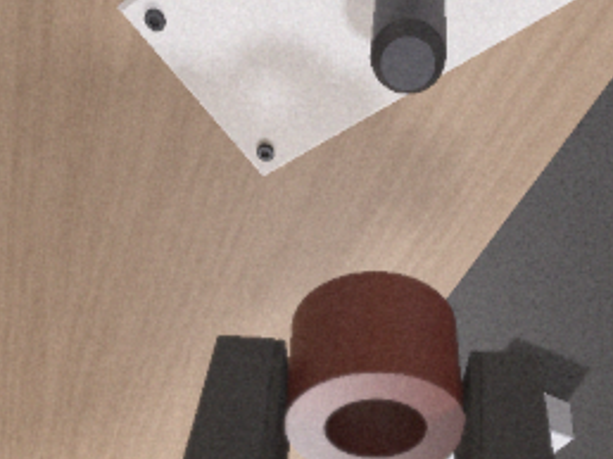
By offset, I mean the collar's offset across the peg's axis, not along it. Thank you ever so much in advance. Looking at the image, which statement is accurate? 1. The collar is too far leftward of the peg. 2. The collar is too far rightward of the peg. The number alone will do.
1

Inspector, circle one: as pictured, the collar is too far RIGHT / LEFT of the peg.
Left

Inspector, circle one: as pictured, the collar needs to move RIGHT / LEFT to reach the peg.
Right

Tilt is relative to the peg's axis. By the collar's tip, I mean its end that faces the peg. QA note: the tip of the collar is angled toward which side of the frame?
Left

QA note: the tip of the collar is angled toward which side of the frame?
Left

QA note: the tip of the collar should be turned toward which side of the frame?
Right

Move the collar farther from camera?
No

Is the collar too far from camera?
Yes

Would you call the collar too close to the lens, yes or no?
No
